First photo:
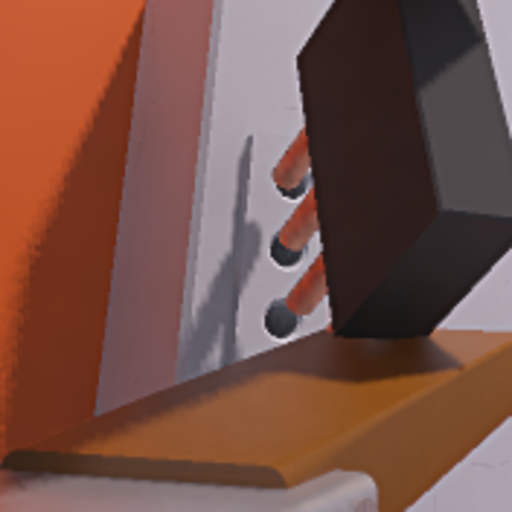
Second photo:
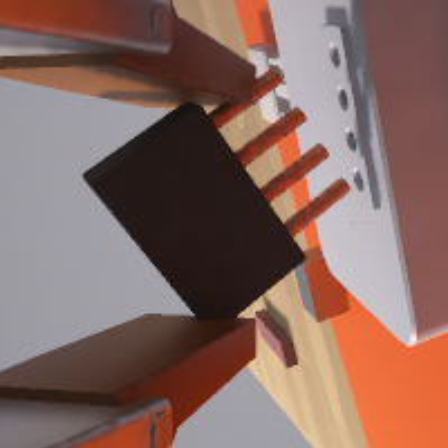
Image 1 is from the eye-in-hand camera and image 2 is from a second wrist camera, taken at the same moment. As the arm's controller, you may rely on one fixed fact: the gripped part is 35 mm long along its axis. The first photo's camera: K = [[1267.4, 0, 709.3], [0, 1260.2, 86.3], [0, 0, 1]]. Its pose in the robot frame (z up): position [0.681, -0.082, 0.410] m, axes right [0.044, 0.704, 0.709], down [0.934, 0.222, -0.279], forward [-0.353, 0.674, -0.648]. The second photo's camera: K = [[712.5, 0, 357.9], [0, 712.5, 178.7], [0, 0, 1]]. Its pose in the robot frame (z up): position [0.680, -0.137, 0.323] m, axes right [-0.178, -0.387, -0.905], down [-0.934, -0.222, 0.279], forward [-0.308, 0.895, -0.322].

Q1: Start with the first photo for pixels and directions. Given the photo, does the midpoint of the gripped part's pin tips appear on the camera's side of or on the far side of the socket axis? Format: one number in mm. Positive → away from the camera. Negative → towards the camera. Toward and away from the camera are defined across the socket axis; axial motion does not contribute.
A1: -3
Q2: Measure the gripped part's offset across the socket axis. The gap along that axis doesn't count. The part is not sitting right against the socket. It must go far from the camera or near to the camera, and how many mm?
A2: Far from the camera, by 3 mm.
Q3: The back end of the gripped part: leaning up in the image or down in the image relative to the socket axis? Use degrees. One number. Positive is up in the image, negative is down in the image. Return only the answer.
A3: 20.6
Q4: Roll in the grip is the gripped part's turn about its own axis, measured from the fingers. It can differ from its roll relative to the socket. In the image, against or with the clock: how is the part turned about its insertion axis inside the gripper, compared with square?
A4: with the clock
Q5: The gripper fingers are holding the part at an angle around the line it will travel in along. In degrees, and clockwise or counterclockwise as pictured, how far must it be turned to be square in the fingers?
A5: 12.4 degrees, counterclockwise
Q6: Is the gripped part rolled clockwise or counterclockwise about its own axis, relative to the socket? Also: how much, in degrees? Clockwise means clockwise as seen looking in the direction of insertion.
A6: Counterclockwise, 0.7 degrees
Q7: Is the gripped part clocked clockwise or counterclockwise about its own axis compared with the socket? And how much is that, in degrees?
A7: Counterclockwise, 0.7 degrees
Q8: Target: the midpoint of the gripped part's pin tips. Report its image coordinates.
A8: (296, 269)
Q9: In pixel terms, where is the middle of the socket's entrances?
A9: (285, 284)
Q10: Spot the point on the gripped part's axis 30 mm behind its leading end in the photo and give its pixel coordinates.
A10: (427, 101)
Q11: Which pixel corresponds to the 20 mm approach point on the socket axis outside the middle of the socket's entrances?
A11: (383, 249)
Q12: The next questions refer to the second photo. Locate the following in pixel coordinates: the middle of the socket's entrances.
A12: (346, 119)
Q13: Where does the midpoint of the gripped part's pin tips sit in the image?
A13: (312, 131)
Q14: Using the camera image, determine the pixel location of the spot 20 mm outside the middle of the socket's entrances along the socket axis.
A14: (243, 147)
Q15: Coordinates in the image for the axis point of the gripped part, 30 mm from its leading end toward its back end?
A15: (174, 237)
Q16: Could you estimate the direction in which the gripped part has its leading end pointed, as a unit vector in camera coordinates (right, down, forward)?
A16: [0.75, -0.60, 0.27]
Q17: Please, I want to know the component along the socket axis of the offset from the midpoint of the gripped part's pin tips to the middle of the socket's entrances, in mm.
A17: 8 mm
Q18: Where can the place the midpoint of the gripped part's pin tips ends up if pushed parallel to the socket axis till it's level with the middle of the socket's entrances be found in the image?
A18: (352, 120)
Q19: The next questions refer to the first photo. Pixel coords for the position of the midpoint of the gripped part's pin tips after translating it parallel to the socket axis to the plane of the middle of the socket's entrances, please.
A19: (261, 282)
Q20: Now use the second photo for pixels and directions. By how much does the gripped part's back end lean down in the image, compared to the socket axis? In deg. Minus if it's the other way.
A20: 21.0
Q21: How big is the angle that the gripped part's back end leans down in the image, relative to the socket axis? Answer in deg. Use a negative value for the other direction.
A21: 21.0
